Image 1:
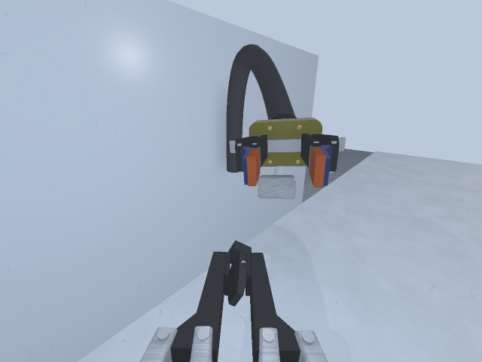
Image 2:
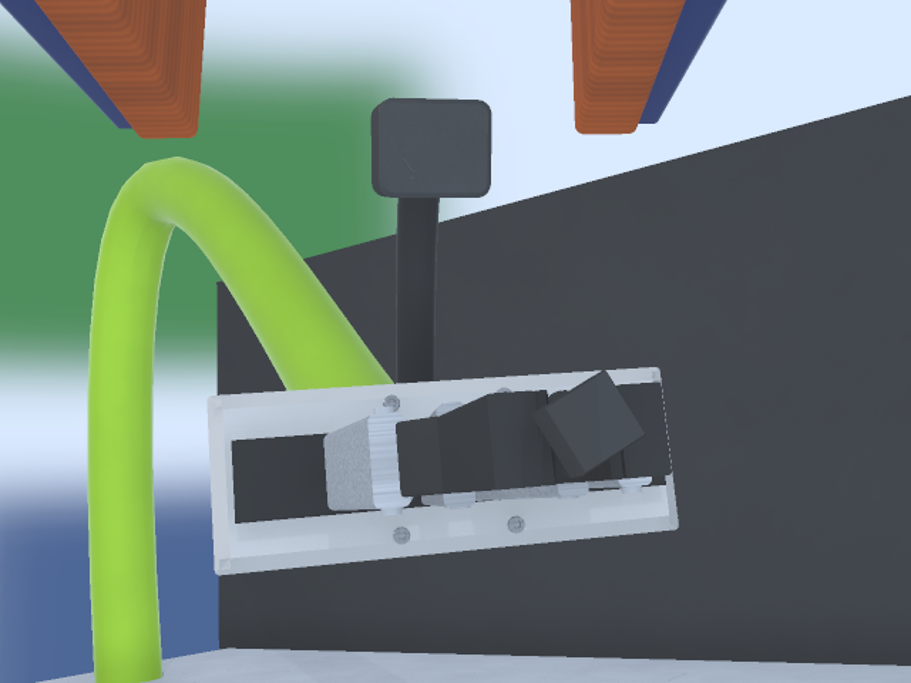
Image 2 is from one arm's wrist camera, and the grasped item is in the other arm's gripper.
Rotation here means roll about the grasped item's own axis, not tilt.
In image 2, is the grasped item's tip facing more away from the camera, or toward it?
toward
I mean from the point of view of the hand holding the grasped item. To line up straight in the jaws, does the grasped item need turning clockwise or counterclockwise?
counterclockwise
